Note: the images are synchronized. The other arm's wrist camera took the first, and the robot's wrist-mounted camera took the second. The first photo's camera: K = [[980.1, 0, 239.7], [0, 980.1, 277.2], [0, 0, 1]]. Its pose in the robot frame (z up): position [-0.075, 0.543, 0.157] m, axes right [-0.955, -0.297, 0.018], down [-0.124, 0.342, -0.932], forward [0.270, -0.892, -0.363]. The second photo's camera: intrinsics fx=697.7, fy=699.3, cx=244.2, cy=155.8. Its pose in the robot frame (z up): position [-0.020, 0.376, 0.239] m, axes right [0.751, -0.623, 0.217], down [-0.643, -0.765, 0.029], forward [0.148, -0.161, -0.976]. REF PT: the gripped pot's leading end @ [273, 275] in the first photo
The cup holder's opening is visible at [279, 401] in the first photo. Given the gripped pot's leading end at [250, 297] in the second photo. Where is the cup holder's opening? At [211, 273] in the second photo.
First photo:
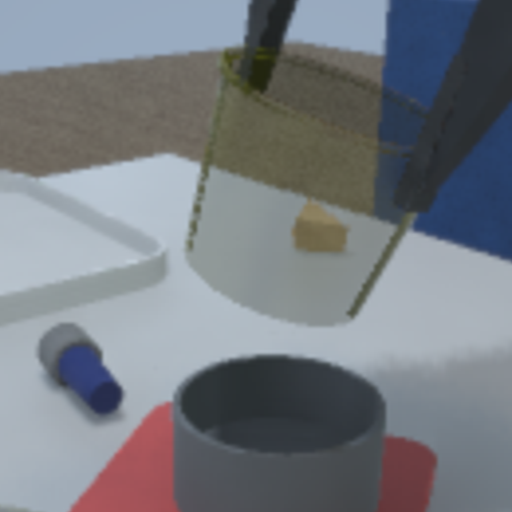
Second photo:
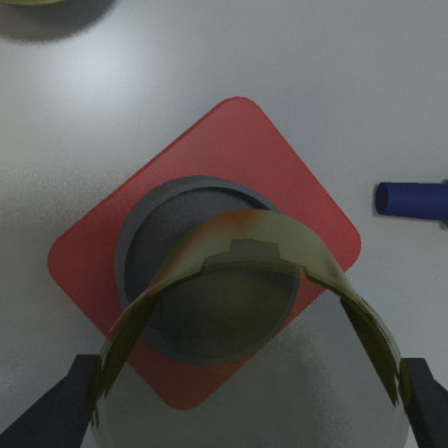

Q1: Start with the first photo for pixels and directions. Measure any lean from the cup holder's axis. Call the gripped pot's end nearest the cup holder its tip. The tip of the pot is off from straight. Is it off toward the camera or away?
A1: away

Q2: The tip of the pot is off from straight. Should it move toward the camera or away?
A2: toward

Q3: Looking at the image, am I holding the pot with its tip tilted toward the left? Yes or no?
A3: Yes

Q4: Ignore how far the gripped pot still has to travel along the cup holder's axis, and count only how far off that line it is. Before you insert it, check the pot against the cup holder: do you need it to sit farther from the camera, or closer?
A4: Closer

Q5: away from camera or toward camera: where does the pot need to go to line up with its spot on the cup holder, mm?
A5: toward camera, 3.2 mm
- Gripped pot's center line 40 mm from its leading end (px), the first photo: [329, 130]
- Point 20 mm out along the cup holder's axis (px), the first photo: [281, 331]
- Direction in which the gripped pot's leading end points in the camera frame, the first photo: [-0.32, 0.86, 0.41]
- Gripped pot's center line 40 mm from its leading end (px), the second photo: [250, 385]
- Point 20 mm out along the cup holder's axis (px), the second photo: [224, 287]
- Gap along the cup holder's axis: 34.1 mm
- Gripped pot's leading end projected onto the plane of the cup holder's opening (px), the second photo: [225, 271]
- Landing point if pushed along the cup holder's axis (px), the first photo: [269, 395]

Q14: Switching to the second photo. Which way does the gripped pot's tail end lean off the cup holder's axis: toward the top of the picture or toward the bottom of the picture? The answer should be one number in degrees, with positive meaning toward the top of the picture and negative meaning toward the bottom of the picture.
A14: -12

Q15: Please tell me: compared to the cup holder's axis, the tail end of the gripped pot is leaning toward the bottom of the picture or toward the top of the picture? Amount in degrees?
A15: Down, 12 degrees

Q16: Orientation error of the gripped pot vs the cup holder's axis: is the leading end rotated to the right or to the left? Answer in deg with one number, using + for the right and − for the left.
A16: +13
